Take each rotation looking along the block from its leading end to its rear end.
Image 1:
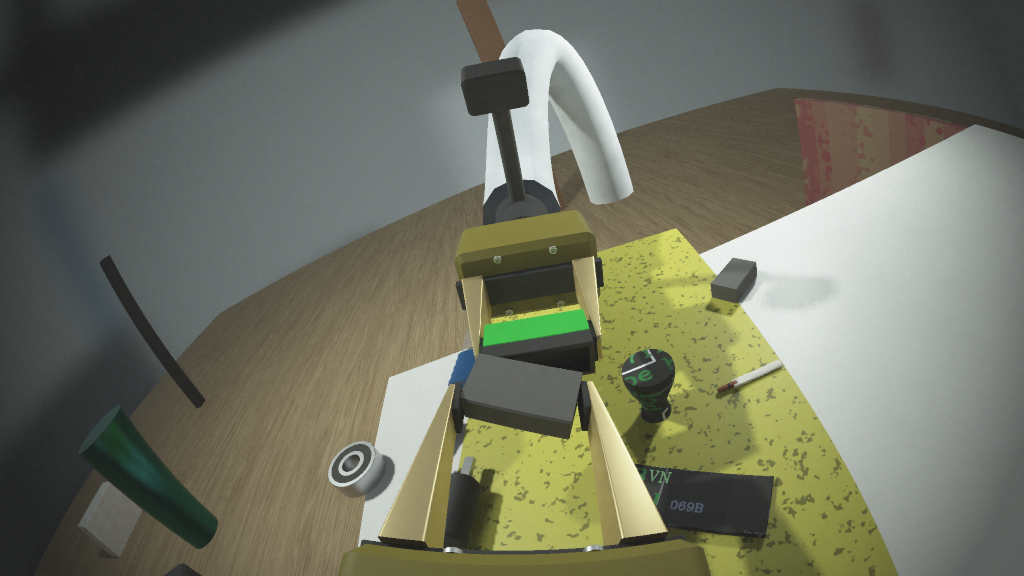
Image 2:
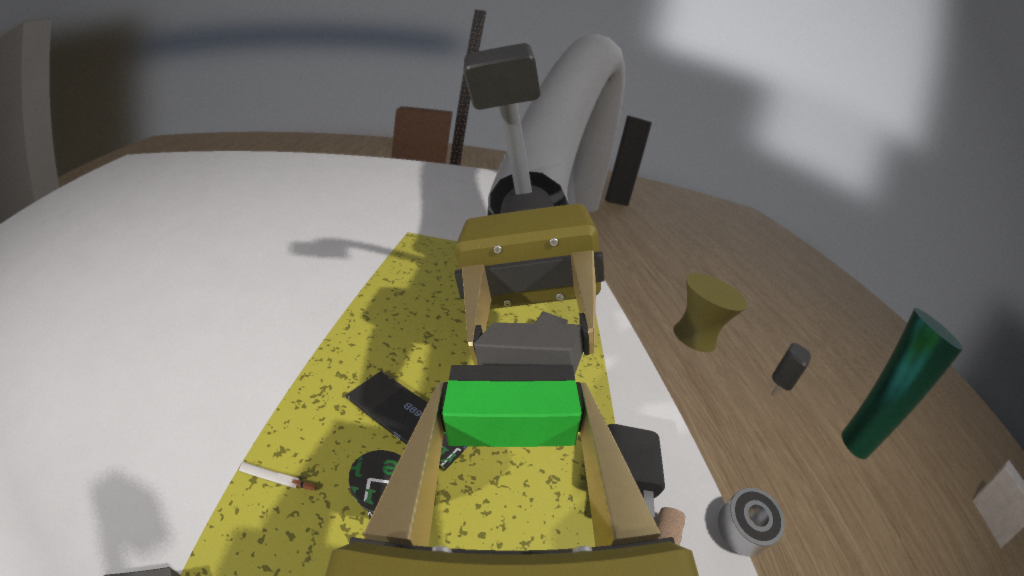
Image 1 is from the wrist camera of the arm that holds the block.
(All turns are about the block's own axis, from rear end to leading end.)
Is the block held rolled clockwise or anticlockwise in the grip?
clockwise

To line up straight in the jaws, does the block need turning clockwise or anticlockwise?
anticlockwise

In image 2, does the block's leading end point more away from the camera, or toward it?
toward
